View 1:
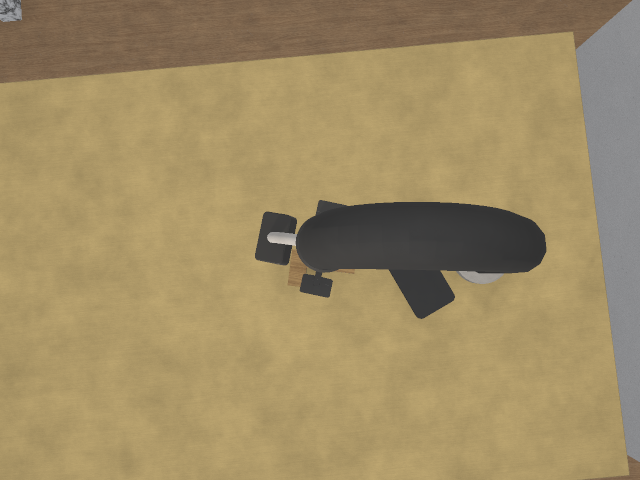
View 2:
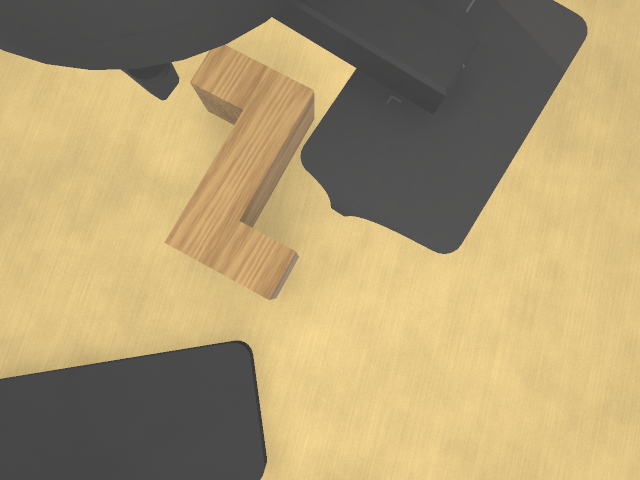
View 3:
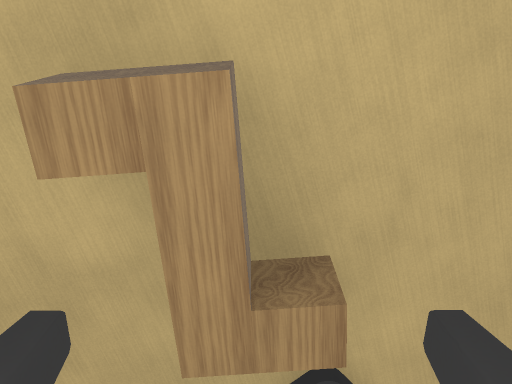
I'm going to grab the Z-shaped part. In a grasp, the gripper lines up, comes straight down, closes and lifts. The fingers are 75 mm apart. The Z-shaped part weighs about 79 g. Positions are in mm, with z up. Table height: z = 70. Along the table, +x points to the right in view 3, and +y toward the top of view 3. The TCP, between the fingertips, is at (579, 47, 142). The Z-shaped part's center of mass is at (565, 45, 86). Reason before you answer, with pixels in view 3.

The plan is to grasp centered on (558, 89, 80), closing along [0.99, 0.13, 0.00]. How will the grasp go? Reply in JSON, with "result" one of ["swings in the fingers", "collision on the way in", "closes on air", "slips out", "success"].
Open fingertips: (62, 101) and (302, 69)
Their height above the table: 10 mm
Way in: a finger hits the Z-shaped part at (23, 98).
Answer: {"result": "collision on the way in"}
